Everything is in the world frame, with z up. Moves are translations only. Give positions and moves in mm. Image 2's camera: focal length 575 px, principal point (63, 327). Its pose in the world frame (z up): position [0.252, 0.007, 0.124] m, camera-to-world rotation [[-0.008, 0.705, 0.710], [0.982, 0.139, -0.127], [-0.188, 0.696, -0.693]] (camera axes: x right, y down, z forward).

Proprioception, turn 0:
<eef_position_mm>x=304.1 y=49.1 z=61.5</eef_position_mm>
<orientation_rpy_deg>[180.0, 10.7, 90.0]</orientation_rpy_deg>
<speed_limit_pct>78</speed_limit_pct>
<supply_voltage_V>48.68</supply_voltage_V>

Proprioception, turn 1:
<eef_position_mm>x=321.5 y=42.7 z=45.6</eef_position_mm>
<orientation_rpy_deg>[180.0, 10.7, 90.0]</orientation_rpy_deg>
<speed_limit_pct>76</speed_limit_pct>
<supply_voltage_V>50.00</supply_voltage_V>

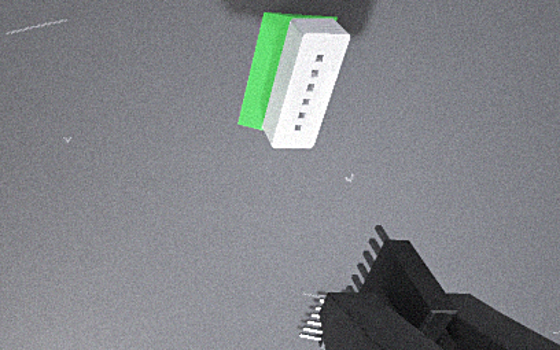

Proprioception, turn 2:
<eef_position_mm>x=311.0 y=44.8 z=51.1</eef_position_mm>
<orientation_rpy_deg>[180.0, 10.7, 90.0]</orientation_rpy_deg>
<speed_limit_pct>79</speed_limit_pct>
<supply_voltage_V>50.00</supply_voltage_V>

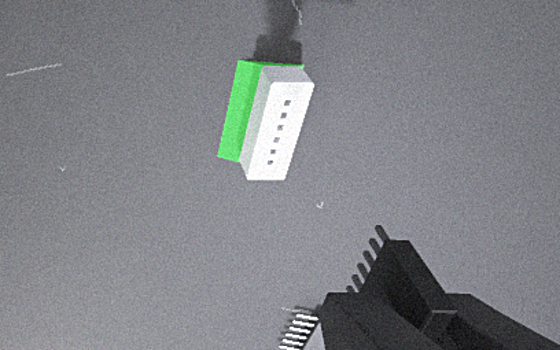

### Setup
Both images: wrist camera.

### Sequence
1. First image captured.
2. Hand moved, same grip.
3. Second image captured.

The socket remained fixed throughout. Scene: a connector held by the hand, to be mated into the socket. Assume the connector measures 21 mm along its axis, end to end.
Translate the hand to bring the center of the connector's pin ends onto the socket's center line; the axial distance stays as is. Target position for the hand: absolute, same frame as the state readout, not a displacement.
x=305.7 y=38.1 z=52.4
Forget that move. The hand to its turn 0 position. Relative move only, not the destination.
x=-6.9 y=4.3 z=10.4
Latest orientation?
[180.0, 10.7, 90.0]
